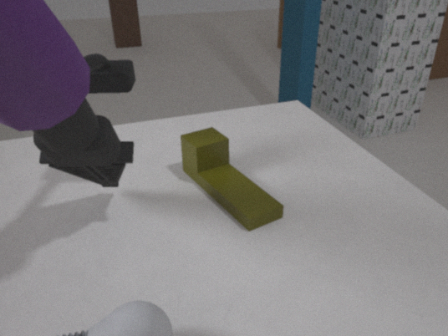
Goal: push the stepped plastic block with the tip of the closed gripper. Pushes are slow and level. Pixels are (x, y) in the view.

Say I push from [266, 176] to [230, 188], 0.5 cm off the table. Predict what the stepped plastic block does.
It slides, and turns clockwise by about 30° (seen from above).
